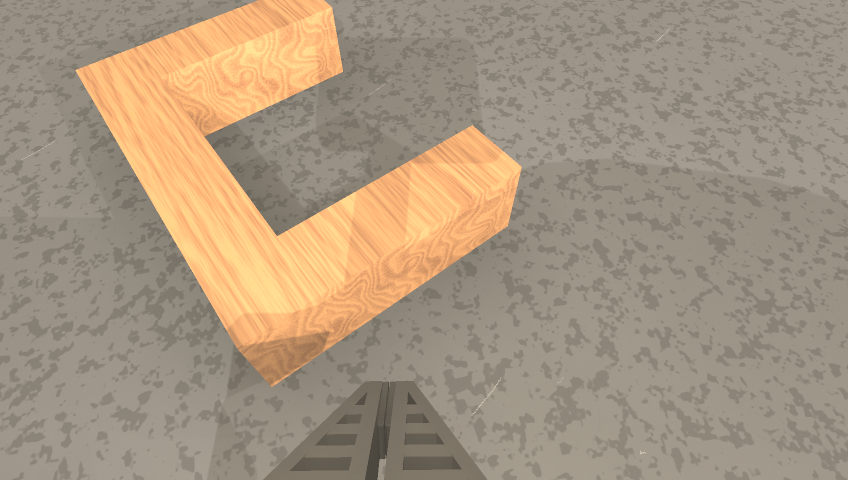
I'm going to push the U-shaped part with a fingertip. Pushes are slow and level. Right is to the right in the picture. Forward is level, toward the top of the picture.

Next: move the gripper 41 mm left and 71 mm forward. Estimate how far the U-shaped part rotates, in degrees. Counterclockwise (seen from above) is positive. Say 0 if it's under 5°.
0

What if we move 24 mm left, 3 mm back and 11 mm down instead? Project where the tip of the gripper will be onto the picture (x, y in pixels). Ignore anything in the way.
(308, 417)
